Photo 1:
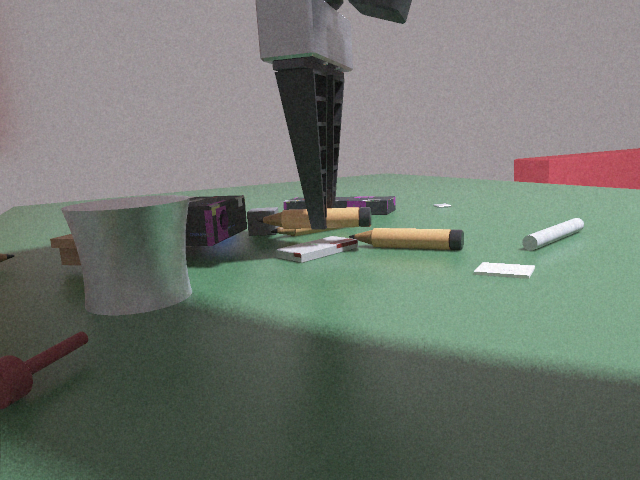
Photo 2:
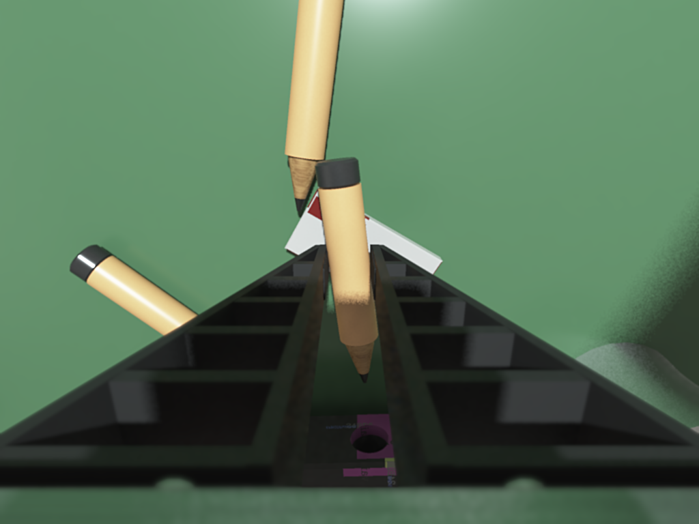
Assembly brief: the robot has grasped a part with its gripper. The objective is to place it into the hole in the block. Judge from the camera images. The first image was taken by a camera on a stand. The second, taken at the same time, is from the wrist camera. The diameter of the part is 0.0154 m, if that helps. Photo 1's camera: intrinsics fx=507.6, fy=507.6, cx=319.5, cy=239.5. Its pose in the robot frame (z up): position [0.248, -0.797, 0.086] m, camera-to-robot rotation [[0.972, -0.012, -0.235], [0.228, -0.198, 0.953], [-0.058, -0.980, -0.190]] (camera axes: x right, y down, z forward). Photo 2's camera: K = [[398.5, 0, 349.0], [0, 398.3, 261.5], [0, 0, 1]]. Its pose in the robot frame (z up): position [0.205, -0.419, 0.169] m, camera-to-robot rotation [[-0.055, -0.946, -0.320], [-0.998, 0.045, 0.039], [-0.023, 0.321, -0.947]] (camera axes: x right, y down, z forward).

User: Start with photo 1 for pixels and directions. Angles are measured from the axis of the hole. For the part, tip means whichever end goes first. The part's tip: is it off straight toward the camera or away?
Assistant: Toward, by 4°.
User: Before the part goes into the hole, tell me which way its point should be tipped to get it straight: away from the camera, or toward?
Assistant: Away
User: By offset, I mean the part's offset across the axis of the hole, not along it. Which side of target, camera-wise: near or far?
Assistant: Far.
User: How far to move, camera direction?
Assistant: 1.0 mm toward the camera.
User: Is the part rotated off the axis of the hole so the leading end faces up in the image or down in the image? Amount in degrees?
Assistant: 0 degrees
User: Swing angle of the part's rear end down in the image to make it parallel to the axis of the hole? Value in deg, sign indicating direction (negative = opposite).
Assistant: 0
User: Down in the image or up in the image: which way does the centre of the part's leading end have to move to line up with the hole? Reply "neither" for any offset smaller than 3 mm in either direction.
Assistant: neither
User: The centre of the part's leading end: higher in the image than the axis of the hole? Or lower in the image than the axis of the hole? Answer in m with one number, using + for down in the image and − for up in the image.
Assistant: 0.0010
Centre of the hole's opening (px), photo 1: (224, 219)
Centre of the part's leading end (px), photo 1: (257, 220)
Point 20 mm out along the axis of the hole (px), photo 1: (247, 219)
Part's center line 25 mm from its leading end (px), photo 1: (287, 219)
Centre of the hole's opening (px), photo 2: (369, 438)
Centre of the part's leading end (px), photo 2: (365, 382)
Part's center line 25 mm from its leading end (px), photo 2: (358, 329)
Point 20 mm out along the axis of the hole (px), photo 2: (367, 400)
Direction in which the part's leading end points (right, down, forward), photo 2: [0.12, 0.94, 0.31]
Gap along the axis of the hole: 0.0283 m
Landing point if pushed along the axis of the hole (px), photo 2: (367, 436)
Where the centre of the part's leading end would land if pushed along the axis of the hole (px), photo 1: (224, 221)
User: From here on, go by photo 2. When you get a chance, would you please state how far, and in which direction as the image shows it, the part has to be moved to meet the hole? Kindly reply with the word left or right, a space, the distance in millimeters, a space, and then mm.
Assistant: right 0.8 mm
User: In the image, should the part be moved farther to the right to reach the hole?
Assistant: Yes
